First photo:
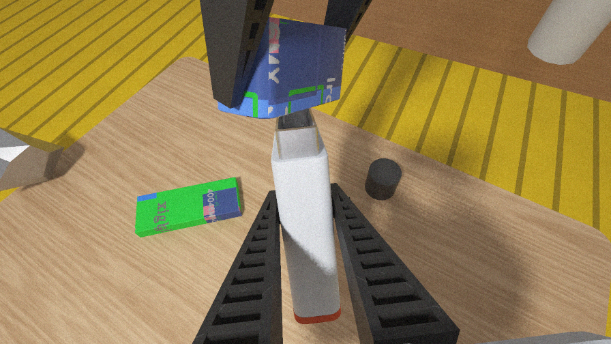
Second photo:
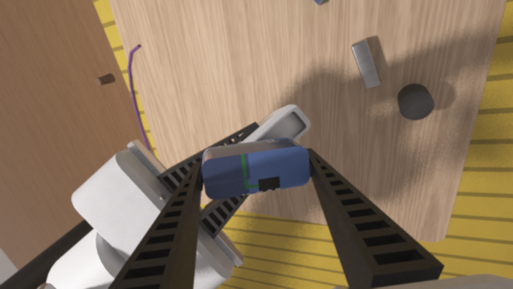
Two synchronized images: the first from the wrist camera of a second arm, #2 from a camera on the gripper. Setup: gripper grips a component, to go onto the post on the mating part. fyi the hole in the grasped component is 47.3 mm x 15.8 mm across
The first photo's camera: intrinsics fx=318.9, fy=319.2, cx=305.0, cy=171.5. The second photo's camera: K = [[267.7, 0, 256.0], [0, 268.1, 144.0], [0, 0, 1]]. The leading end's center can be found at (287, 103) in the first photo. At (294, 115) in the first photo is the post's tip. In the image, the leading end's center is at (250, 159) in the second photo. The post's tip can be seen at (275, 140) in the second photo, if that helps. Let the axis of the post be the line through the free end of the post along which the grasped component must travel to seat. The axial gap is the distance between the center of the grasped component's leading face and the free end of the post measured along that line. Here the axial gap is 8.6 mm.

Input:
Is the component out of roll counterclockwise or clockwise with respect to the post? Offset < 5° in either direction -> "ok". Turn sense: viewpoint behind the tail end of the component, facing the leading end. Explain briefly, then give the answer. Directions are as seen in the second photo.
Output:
Across its leading end, its midline runs from (204, 166) to (293, 153)
Matched to the post, that would run from (215, 189) to (284, 130)
So it's rolled about 33° clockwise
Final answer: clockwise
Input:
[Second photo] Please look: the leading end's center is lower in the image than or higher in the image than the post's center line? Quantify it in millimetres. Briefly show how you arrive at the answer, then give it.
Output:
Leading end at (250, 159), post at (275, 140)
Gap along the axis ≈ 8.6 mm
Pushed straight on, it lands at (249, 157)
Its miss has a component of 17.3 px down in the image
Scale that way ≈ 1.65 px/mm
Offset = 17.3 / 1.65 = 10.5 mm
Final answer: lower, 10.5 mm
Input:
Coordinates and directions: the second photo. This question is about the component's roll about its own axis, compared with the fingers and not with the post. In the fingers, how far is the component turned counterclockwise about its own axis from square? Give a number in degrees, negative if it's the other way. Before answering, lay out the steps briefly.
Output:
Across its leading end, its midline runs from (204, 166) to (293, 153)
Square in the fingers, that would run from (204, 166) to (293, 152)
So it's rolled about 1° clockwise
Final answer: -1
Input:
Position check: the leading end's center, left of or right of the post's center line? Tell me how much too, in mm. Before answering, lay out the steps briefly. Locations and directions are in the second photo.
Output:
Leading end at (250, 159), post at (275, 140)
Gap along the axis ≈ 8.6 mm
Pushed straight on, it lands at (249, 157)
Its miss has a component of 25.7 px left
Scale that way ≈ 1.64 px/mm
Offset = 25.7 / 1.64 = 15.7 mm
Final answer: left, 15.7 mm
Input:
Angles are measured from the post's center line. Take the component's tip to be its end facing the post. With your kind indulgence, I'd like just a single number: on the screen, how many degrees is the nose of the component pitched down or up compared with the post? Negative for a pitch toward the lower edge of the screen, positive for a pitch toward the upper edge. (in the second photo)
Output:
+7°
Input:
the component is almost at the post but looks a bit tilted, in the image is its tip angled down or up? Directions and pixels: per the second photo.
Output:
its tip is angled up.
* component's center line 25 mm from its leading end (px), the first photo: (289, 24)
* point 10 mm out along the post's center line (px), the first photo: (291, 91)
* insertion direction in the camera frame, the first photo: [0.10, 0.92, 0.37]
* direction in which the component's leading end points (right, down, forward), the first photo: [-0.06, 0.92, 0.38]
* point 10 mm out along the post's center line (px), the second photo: (277, 141)
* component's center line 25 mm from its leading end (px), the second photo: (257, 172)
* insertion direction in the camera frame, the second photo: [-0.07, -0.07, 1.00]
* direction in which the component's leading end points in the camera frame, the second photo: [-0.16, -0.20, 0.97]
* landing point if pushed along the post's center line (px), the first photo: (290, 127)
